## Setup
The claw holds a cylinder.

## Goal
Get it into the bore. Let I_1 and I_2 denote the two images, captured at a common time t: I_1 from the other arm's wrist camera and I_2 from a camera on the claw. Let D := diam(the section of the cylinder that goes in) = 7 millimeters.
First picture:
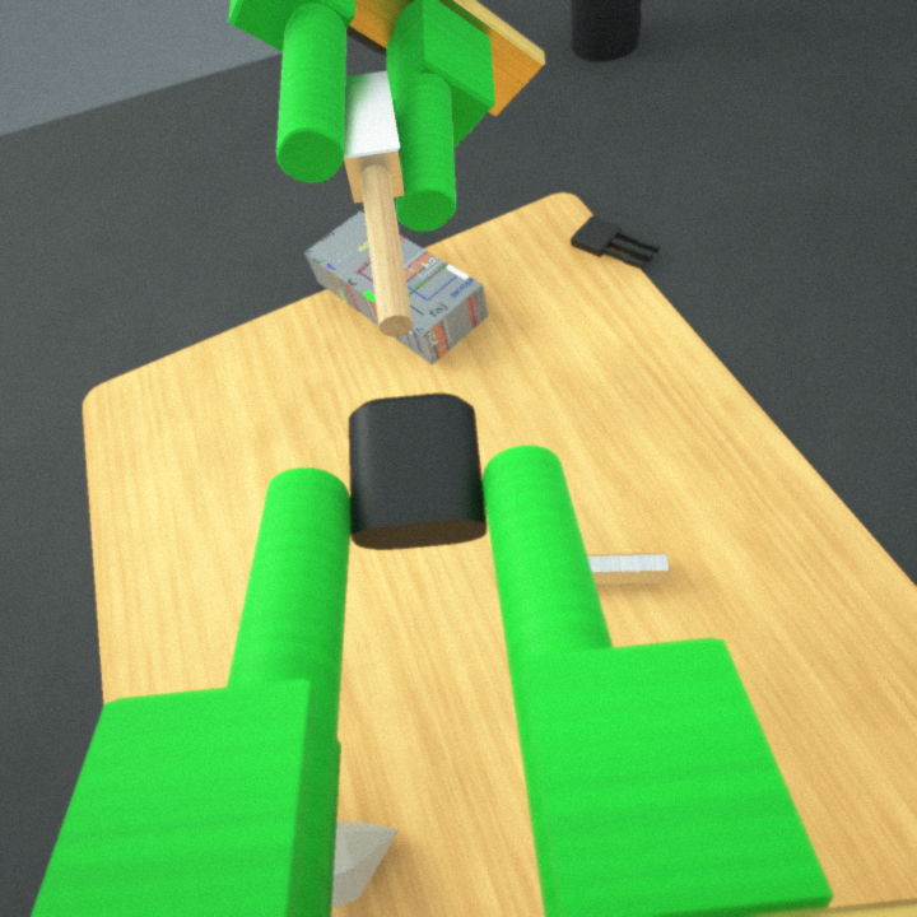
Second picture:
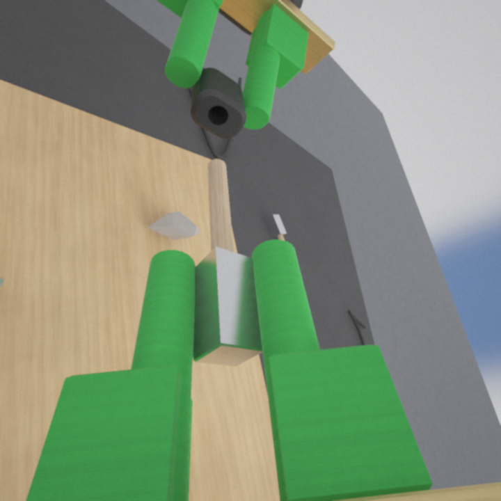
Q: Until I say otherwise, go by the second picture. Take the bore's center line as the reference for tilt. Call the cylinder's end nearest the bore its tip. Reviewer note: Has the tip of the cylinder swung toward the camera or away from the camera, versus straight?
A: The tip has swung 6° toward the camera.
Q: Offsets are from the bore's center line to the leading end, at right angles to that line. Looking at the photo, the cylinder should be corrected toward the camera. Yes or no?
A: Yes
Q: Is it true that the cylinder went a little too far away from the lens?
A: Yes
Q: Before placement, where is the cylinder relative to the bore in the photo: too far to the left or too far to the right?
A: It's too far to the left.
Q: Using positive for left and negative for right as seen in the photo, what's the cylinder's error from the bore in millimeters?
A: +1.5 mm
